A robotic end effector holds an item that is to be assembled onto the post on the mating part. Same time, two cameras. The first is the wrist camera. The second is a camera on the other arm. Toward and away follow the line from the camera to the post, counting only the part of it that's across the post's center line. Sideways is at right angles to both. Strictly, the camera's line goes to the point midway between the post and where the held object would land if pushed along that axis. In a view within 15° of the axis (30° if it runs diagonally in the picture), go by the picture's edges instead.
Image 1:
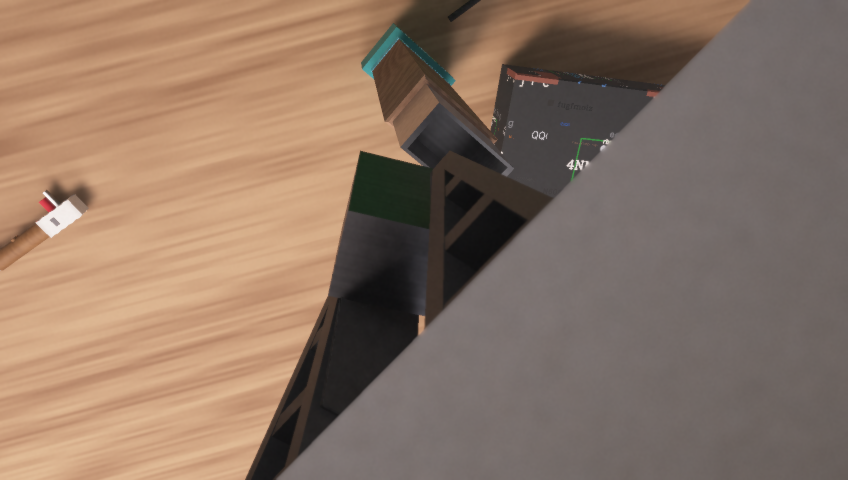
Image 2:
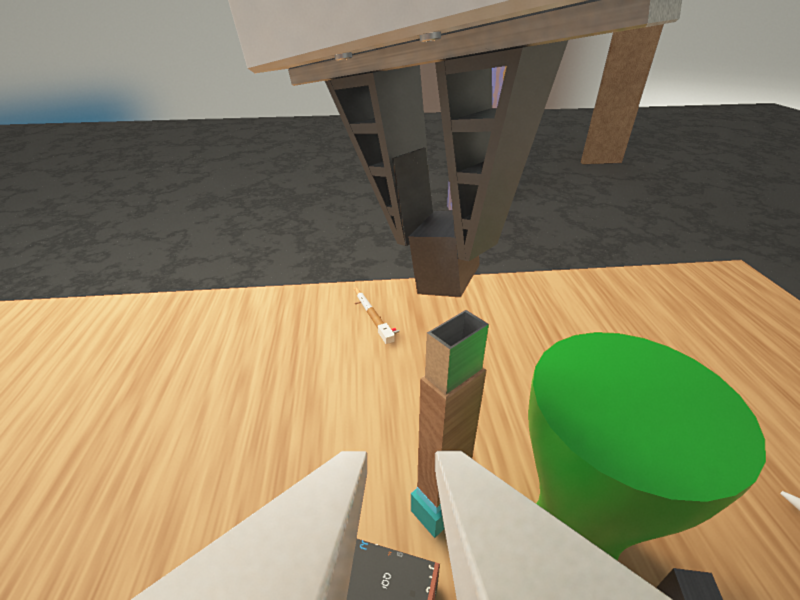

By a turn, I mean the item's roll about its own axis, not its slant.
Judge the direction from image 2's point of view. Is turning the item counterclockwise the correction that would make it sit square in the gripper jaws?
no
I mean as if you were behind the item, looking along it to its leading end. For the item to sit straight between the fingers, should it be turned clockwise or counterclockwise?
clockwise
